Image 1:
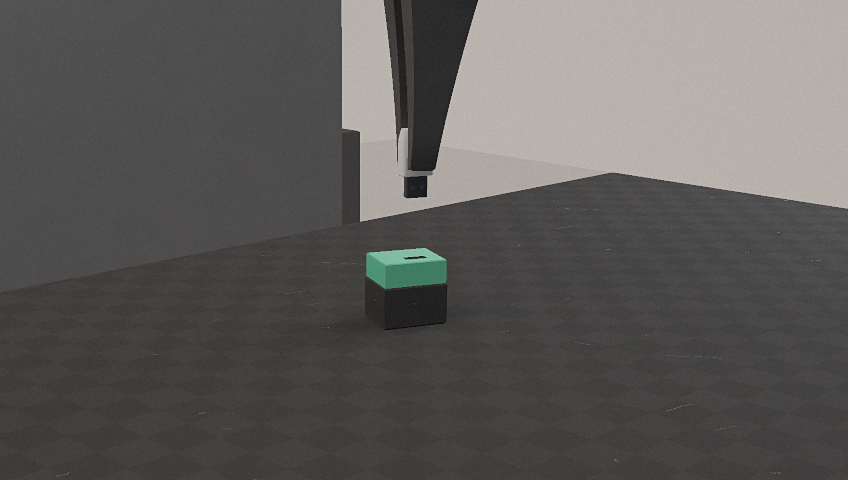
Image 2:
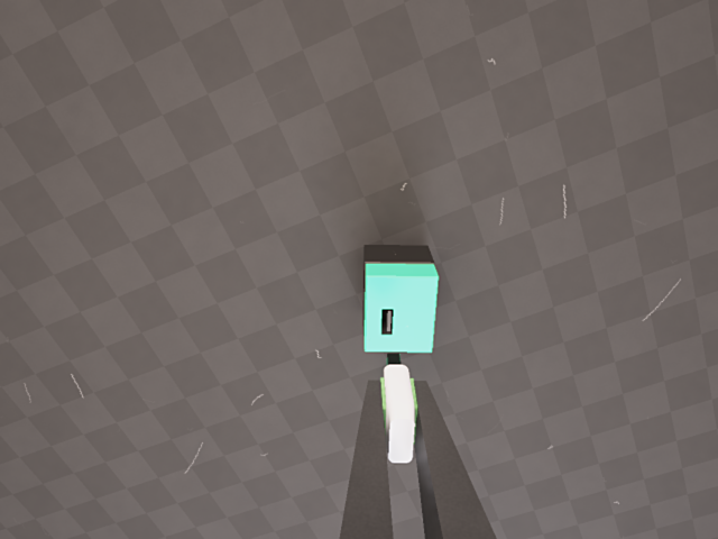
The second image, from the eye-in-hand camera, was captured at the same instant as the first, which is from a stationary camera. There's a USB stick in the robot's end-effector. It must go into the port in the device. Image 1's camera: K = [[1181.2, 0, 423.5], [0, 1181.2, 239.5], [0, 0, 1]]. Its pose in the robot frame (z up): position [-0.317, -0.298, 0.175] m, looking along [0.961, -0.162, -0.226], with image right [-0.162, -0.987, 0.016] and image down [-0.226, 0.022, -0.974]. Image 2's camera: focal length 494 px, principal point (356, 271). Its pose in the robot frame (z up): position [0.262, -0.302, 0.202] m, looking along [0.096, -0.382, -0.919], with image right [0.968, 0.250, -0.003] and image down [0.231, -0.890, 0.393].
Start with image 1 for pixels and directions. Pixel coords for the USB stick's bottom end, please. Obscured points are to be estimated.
(415, 197)

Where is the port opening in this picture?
(415, 257)

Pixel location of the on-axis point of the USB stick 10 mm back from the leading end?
(415, 178)

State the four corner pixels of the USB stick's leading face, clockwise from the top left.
(403, 197), (424, 195), (427, 197), (406, 198)

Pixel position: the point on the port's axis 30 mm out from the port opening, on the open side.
(415, 203)

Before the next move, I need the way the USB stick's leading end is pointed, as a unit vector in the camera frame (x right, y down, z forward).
[-0.02, 0.97, 0.22]

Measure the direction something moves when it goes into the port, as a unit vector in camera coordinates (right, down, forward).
[-0.02, 0.97, 0.23]

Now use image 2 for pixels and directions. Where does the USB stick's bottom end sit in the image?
(392, 367)

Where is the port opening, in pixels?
(387, 322)

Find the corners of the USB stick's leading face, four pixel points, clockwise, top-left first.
(386, 352), (399, 352), (398, 381), (385, 381)

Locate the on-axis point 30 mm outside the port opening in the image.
(391, 362)

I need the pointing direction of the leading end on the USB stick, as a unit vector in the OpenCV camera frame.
[0.00, -0.39, 0.92]

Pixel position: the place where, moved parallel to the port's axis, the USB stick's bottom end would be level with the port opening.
(387, 321)

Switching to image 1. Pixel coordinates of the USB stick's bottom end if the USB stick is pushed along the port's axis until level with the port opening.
(414, 257)

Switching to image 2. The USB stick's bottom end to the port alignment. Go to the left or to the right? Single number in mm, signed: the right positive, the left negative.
-0.1
